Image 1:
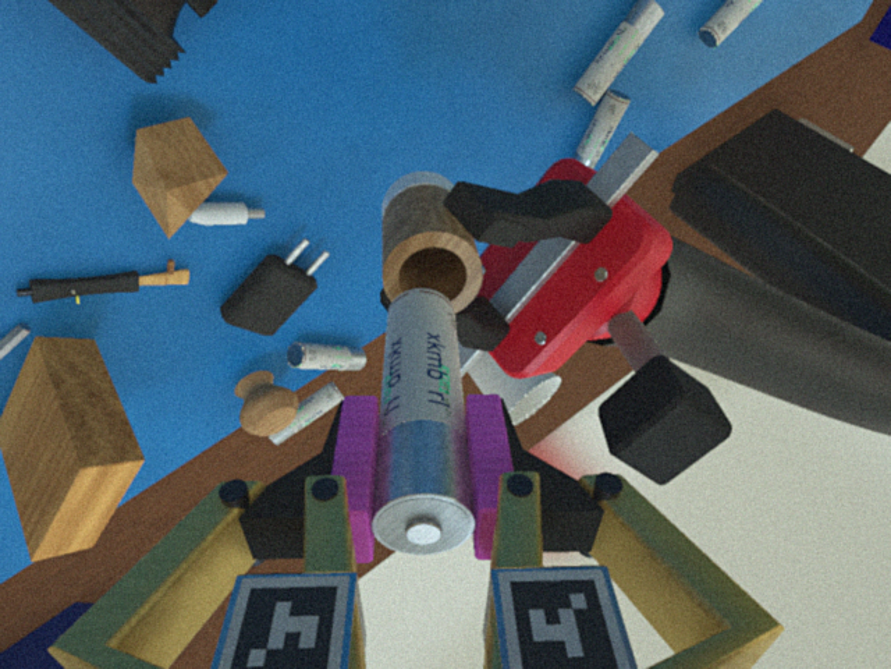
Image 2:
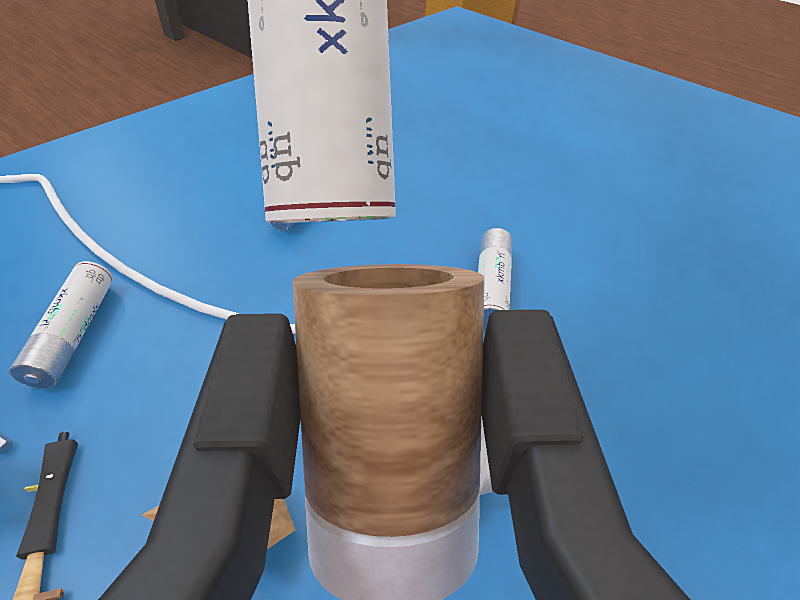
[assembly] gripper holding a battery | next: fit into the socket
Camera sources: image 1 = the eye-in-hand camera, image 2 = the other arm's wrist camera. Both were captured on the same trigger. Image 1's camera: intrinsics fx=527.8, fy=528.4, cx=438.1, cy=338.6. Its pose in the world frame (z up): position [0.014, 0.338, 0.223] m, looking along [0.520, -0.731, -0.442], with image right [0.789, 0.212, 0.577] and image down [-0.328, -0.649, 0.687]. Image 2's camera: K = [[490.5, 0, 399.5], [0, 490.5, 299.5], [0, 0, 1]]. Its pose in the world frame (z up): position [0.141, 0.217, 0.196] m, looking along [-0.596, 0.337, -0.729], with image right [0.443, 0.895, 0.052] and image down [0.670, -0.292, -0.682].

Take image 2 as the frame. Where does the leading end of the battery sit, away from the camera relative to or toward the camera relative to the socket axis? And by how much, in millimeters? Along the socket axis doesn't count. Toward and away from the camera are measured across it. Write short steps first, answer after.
Image 2: tip at [332, 221], socket at [388, 276]
Image 1: tip at [421, 316], socket at [432, 277]
Let g be the gap along the axis, d the offset away from image 2's camera, and s the offset to the right in image 2
s ≈ -8.0 mm
In image 2 it looks 8.0 mm out along the axis: 0.99 g + 0.16 d + 0.01 s = 8.0
In image 1 it looks -4.7 mm across the axis (right is positive): -0.79 d + 0.61 s = -4.7
Solving: g = 8.2 mm, d = -0.2 mm
=> toward, 0.2 mm

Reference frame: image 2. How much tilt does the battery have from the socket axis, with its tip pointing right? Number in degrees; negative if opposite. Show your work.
Tip at [332, 221]
20 mm back along its center line: [322, 73]
If it were straight, that would be at [325, 71]
The difference has a component of 3.5 px left
At about 7.43 px/mm, that's 3.5 / 7.43 = 0.5 mm
Its back end leans asin(0.5 / 20) = 1° that way, so its tip points right
=> 1

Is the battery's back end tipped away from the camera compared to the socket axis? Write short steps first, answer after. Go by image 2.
If it were straight, the battery would be seen about 87° from end-on
It's seen about 90° from end-on
Its back end leans 90 - 87 = 3° away from the camera, so its tip points toward the camera
=> yes
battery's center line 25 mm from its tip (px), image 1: [421, 376]
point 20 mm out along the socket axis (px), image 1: [439, 319]
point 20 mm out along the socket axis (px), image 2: [386, 135]
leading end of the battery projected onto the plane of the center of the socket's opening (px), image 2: [334, 278]
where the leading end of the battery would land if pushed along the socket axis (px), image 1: [419, 299]
